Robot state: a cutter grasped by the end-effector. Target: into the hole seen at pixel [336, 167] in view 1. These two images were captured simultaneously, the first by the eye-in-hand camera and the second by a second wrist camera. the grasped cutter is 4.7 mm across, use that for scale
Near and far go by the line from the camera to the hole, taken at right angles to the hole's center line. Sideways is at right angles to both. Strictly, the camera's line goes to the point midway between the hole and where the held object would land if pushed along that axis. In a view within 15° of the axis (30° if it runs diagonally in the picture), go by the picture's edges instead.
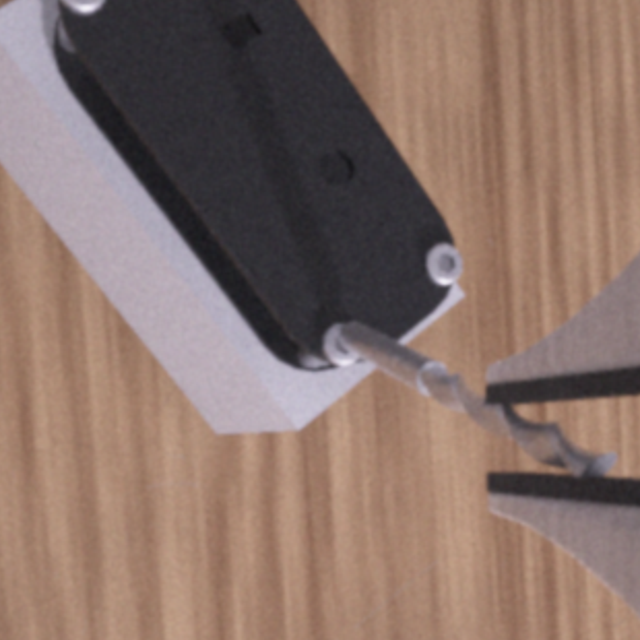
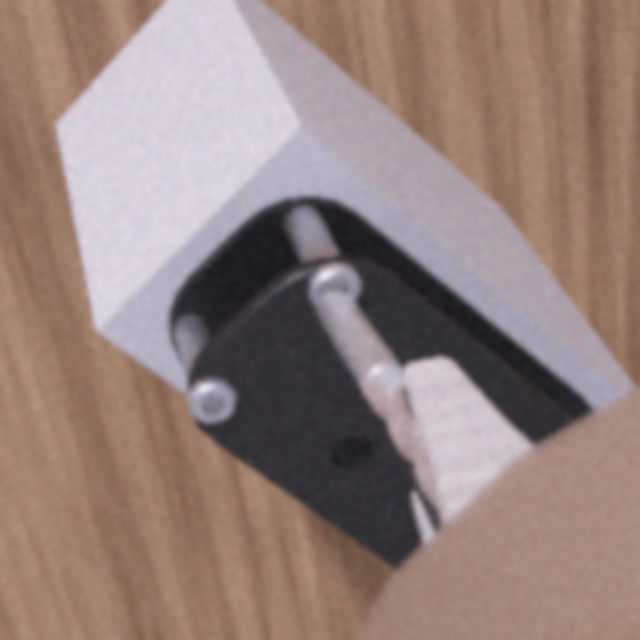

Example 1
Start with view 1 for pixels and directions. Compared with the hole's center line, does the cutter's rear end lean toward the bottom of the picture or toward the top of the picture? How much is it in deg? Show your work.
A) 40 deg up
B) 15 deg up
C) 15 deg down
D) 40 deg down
Leading end at (352, 335)
50 mm back along its center line: (498, 414)
If it were straight, that would be at (492, 291)
The difference has a component of 109.7 px toward the bottom of the picture
At about 8.68 px/mm, that's 109.7 / 8.68 = 12.6 mm
Its rear end leans asin(12.6 / 50) = 15° that way, so its leading end points toward the top of the picture
So: C

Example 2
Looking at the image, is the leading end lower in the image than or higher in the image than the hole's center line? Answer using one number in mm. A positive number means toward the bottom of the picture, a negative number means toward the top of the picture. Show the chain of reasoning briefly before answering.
Leading end at (352, 335), hole at (336, 167)
Gap along the axis ≈ 3.7 mm
Pushed straight in, it lands at (345, 338)
Its miss has a component of 152.0 px toward the bottom of the picture
Scale that way ≈ 6.35 px/mm
Offset = 152.0 / 6.35 = 23.9 mm
So: +23.9
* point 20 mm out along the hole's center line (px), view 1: (379, 131)
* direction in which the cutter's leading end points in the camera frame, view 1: [-0.41, -0.30, 0.86]
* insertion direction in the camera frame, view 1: [-0.39, -0.02, 0.92]
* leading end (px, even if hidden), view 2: (334, 307)
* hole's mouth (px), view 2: (352, 453)
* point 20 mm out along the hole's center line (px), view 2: (390, 544)
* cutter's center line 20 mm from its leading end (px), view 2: (365, 353)
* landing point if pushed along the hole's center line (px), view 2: (327, 293)
